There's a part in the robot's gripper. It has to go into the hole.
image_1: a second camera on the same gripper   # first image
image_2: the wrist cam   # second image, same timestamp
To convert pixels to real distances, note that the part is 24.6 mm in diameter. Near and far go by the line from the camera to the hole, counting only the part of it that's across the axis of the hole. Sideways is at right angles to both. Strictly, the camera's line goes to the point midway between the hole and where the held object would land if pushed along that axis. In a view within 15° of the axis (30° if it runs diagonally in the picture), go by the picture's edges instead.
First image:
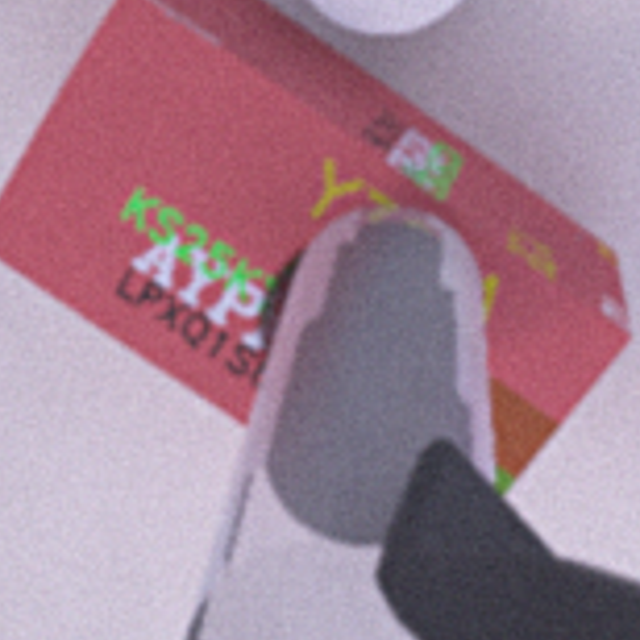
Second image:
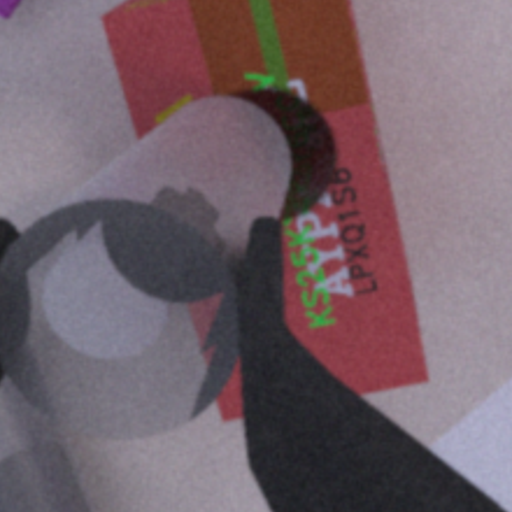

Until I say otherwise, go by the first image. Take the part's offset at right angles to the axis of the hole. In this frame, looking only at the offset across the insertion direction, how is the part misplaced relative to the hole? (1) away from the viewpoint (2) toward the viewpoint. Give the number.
2
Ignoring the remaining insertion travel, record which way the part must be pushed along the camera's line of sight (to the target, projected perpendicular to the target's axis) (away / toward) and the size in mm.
Away, 7.5 mm
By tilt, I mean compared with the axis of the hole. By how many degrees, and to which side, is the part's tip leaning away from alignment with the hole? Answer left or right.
6 degrees, left
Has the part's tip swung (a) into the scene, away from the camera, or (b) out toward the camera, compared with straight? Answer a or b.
b
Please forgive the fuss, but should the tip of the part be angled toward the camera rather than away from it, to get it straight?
No
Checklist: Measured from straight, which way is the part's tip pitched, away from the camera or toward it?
The tip is pitched 2° toward the camera.
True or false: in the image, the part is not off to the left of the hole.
True
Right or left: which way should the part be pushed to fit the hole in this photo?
It should be pushed to the left.
